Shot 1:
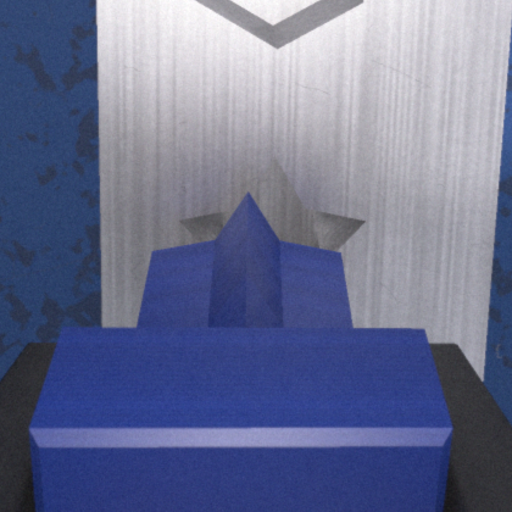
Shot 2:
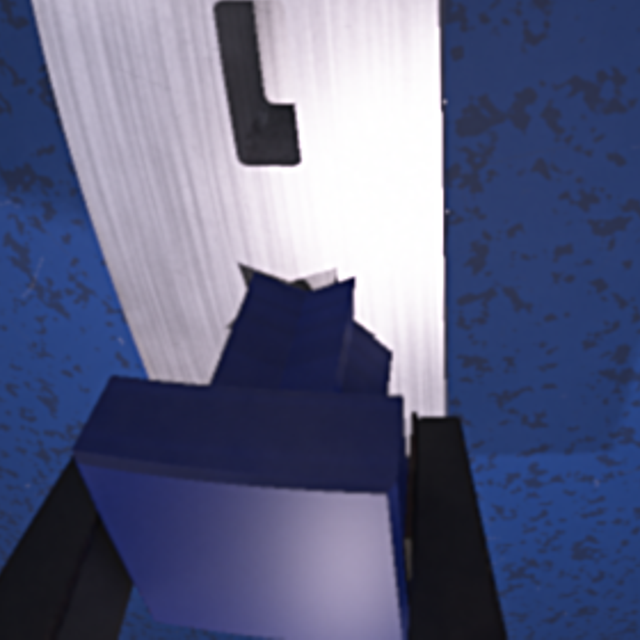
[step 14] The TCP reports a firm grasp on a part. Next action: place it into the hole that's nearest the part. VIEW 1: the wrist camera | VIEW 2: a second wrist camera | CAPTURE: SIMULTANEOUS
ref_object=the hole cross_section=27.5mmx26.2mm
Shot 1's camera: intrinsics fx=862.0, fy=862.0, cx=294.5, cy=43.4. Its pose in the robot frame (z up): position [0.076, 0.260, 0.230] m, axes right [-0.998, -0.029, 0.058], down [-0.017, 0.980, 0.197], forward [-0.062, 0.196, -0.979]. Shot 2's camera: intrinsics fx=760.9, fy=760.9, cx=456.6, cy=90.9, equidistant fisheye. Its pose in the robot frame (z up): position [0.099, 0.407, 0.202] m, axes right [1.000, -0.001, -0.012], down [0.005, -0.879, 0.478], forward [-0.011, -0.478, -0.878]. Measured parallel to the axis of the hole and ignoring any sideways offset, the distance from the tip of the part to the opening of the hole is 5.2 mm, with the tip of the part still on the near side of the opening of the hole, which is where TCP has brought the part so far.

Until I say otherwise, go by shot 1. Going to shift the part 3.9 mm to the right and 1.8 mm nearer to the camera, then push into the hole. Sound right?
Not yet. Swing the part's tail end 8.1° nearer to the camera, pivoting on its tip. Then make that move, and guide it straight in.
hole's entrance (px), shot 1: [272, 249]
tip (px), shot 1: [246, 277]
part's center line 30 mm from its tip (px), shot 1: [243, 439]
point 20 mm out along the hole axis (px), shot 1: [277, 318]
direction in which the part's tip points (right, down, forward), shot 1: [-0.04, -0.33, 0.94]
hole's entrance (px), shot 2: [296, 314]
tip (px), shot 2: [311, 329]
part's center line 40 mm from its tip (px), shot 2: [263, 521]
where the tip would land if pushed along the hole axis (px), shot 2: [316, 307]
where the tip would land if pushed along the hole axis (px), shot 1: [246, 261]
